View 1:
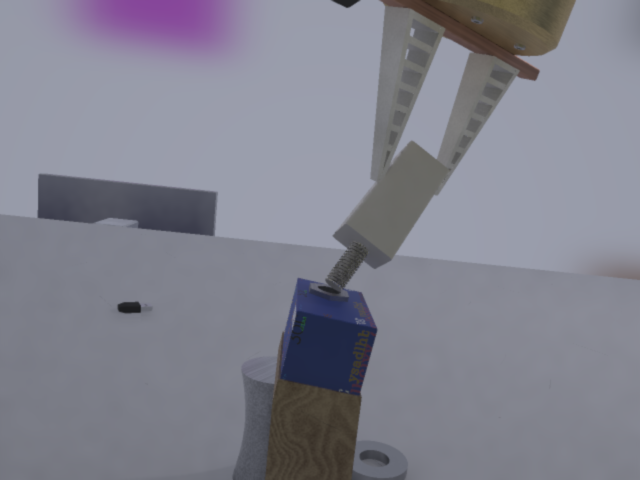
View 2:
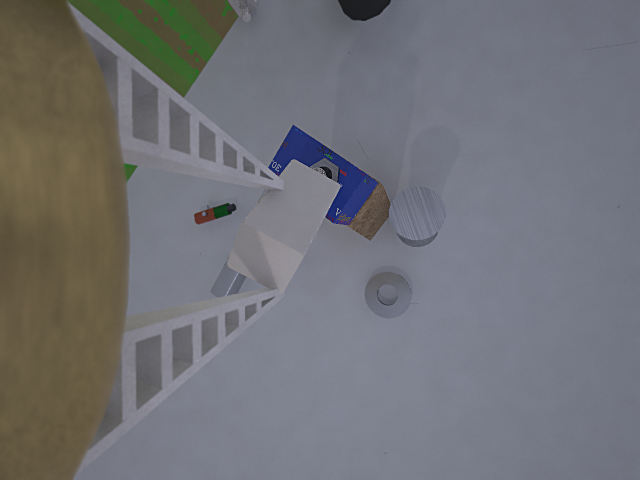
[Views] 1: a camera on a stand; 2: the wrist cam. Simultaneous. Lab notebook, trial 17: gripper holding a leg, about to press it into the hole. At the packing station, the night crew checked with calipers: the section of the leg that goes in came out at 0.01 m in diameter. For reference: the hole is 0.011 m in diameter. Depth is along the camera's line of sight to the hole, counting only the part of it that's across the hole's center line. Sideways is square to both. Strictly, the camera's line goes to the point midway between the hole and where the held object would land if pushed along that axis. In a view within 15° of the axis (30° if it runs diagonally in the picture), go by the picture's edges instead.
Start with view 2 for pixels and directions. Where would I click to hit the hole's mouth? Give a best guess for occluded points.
(323, 176)
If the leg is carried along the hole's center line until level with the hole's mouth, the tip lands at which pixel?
(320, 176)
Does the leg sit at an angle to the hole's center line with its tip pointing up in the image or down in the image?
Up
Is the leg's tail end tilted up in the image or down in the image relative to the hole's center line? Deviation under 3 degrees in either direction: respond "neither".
Down
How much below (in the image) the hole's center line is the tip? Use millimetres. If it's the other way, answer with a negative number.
0.9
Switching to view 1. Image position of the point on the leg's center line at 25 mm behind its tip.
(363, 243)
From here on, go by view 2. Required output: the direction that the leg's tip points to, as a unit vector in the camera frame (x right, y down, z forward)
[0.25, -0.57, 0.78]
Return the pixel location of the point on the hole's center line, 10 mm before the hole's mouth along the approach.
(315, 172)
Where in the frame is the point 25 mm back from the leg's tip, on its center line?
(305, 195)
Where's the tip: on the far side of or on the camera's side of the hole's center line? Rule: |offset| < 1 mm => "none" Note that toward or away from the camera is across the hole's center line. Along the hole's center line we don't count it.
Far side
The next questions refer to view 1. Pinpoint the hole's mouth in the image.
(329, 289)
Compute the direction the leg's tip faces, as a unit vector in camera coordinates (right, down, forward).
[-0.57, 0.76, -0.29]
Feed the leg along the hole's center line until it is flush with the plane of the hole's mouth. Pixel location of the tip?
(331, 291)
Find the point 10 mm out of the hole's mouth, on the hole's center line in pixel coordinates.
(334, 268)
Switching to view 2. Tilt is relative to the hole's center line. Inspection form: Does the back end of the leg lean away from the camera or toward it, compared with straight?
The back end leans 22° toward the camera.
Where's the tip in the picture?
(318, 175)
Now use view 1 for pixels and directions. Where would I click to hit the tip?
(333, 285)
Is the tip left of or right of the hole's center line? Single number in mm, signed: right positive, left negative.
1.3
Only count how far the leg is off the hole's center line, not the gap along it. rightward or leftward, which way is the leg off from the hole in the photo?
rightward
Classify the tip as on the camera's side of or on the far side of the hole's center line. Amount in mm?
1.3 mm to the camera's side
